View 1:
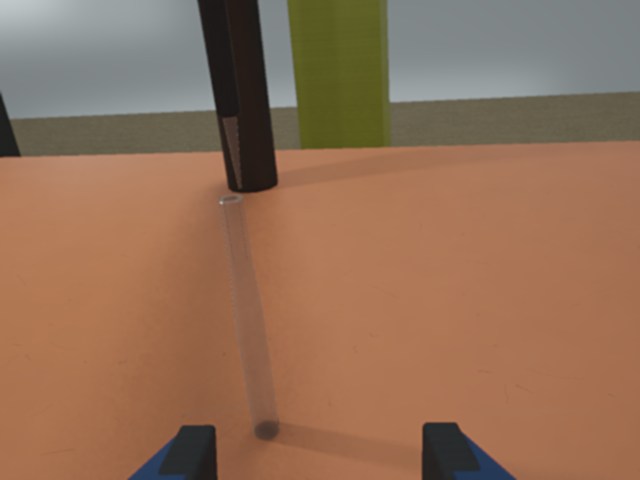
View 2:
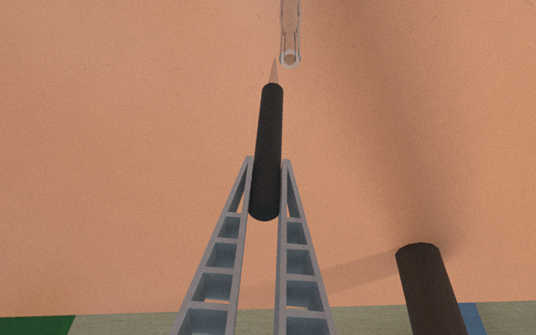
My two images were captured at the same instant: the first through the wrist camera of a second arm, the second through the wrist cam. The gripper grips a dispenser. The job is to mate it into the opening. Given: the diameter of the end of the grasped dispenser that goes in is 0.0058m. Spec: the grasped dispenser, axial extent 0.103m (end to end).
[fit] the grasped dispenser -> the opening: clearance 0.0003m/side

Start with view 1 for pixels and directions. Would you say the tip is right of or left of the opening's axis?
Right
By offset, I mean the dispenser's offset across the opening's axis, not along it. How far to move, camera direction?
7.1 mm away from the camera.
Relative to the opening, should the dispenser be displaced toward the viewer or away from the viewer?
Away from the viewer
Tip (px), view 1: (240, 188)
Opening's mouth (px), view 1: (230, 198)
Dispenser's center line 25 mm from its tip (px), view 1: (231, 131)
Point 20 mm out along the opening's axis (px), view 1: (223, 155)
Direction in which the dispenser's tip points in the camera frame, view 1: [0.08, 0.91, 0.41]
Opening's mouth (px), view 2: (289, 59)
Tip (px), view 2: (275, 58)
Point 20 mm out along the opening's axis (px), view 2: (289, 78)
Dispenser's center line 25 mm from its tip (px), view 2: (273, 83)
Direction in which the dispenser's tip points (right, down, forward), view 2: [0.05, -0.69, 0.72]
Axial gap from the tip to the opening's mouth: 6.5 mm
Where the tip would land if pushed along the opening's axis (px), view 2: (275, 53)
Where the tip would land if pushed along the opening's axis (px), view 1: (242, 202)
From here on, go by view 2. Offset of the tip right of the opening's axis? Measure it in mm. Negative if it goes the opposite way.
-7.9
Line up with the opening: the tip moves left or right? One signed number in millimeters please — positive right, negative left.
7.9
